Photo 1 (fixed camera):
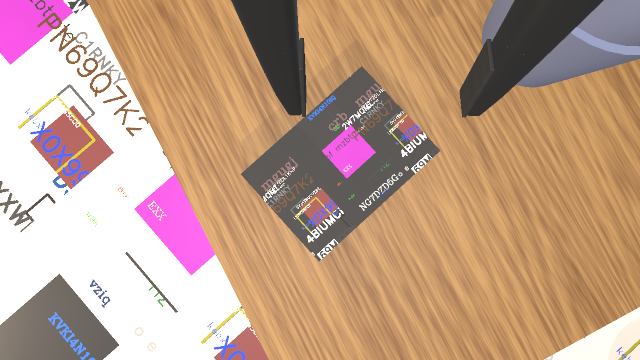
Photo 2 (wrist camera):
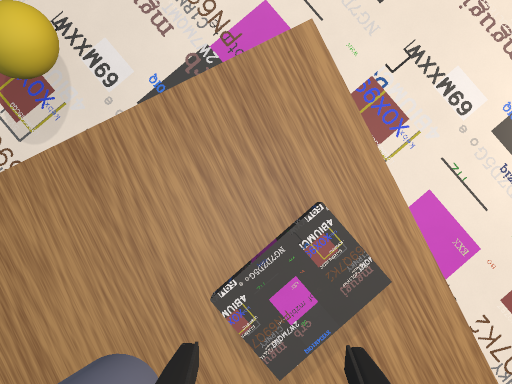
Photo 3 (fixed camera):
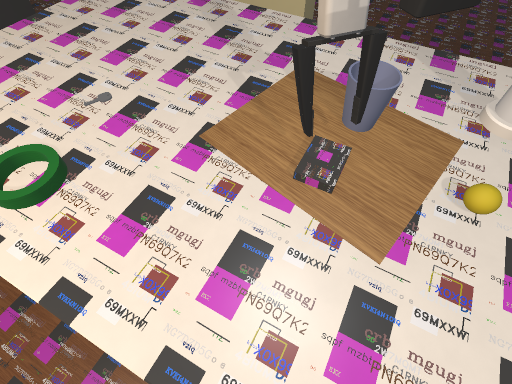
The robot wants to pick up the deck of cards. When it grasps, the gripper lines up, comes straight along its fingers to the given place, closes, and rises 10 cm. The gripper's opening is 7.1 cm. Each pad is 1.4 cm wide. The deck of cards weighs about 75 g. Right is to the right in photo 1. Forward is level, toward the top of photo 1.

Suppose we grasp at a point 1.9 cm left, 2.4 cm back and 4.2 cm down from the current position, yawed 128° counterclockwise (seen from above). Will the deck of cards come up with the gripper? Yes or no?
Yes
